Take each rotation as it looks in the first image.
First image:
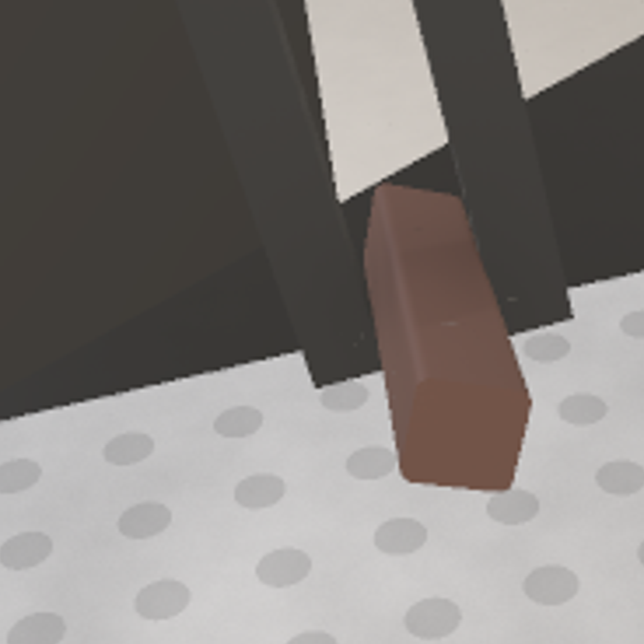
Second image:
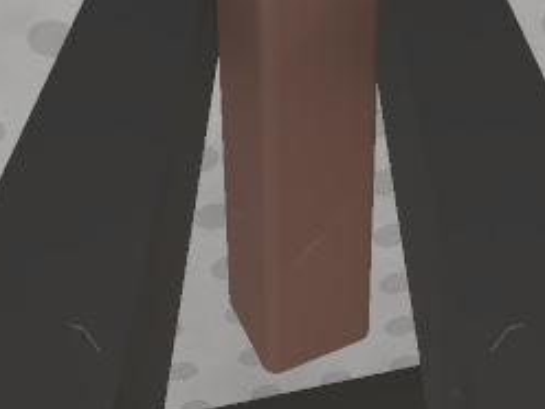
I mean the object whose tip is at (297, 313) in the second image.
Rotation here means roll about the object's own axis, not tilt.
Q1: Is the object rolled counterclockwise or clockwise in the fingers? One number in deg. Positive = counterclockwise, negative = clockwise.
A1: -26
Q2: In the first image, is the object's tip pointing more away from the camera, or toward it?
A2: toward
